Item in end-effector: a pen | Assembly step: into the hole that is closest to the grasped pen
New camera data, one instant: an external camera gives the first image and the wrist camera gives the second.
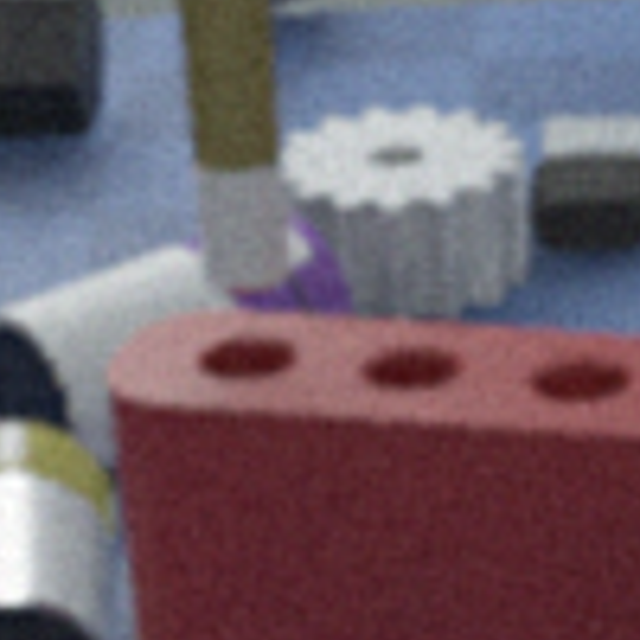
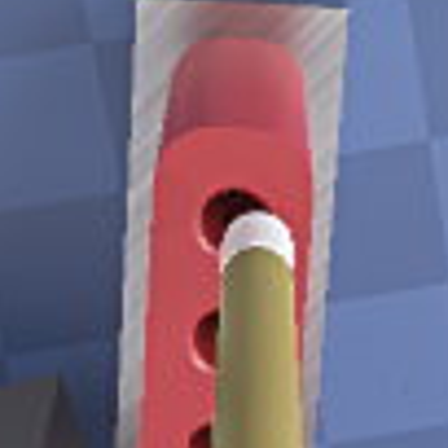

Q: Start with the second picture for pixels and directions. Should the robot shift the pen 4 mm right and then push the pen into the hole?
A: No. That move goes the wrong way. Move the pen 4 mm left. Then guide it straight in.
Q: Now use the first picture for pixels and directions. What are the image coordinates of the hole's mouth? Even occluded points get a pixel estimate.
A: (247, 357)
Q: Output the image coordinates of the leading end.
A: (248, 278)
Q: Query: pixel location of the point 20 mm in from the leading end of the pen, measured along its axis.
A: (233, 112)
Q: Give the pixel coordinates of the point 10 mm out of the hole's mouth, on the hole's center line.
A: (239, 276)
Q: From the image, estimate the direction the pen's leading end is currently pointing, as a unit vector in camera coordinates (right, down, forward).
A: [0.04, 0.86, 0.50]
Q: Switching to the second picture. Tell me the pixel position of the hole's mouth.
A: (233, 223)
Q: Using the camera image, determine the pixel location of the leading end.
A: (257, 242)
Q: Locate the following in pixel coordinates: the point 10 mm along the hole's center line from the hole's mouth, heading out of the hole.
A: (232, 246)
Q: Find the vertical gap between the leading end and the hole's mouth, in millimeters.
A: 8
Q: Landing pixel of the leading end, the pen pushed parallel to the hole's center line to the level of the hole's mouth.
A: (257, 224)
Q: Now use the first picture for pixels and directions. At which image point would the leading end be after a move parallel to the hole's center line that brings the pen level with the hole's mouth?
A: (254, 344)
